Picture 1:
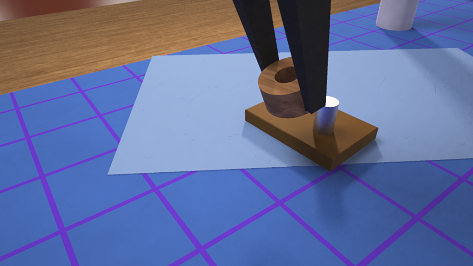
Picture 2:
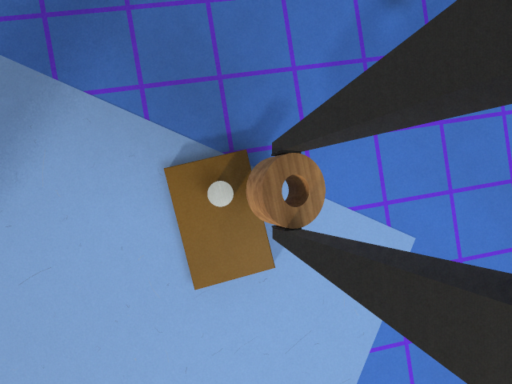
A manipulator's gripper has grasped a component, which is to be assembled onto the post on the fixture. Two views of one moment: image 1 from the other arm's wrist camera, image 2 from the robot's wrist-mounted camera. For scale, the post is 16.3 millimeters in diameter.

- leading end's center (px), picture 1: (293, 98)
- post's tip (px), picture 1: (327, 101)
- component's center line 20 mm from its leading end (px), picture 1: (287, 74)
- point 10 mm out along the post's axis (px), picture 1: (329, 89)
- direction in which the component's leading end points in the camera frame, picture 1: [0.31, 0.69, 0.66]
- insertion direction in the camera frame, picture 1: [0.00, 0.82, 0.57]
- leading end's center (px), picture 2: (276, 190)
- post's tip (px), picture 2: (220, 193)
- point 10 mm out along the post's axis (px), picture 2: (219, 194)
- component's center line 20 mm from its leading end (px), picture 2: (295, 190)
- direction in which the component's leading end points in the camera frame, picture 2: [-0.44, -0.02, 0.90]
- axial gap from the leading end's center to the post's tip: 12.0 mm
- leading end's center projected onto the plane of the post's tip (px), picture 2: (273, 190)
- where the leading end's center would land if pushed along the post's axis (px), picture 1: (292, 113)

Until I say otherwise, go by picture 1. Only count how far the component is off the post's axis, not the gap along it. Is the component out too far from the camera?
No

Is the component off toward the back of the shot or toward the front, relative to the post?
Toward the front

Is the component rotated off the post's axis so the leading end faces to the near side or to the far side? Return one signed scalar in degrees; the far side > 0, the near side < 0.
13

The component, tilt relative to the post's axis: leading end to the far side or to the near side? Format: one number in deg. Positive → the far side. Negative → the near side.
13

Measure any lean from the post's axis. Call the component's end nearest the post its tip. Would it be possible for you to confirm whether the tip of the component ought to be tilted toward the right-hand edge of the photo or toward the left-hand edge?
It ought to be tilted toward the left-hand edge.

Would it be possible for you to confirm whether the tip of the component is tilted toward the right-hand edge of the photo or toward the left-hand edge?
It is tilted toward the right-hand edge.

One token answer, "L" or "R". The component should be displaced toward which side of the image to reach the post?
R

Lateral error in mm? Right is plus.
-23.7 mm

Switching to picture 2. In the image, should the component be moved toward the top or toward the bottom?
Bottom

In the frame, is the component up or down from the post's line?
It's up from the line in the frame.
